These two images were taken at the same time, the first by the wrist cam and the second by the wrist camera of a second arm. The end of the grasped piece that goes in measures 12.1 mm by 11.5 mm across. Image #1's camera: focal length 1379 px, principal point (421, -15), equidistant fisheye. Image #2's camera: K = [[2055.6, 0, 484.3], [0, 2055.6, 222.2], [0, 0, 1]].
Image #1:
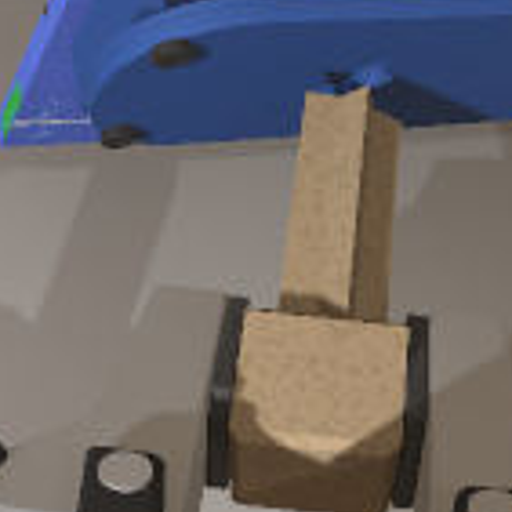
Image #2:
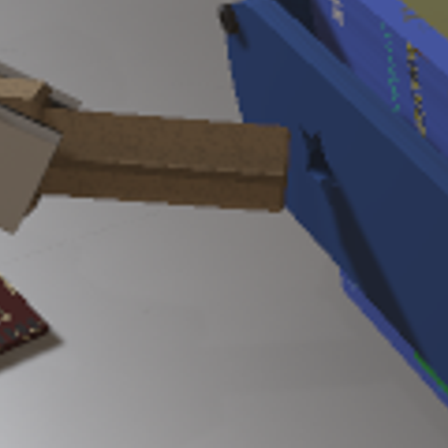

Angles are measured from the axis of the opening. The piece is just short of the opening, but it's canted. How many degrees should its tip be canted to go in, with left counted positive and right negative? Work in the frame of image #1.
+14.9°
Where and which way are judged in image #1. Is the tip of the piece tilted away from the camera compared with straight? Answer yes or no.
yes
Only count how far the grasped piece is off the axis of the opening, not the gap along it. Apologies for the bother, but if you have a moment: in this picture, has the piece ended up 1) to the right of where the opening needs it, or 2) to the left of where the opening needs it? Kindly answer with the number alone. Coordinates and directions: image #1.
2
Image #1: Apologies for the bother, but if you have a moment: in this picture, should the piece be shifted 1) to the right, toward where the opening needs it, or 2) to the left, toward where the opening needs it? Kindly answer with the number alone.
1
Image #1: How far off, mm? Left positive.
1.4 mm
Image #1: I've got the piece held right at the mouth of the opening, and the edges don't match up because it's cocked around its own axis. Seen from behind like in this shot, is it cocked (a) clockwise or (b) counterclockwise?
b
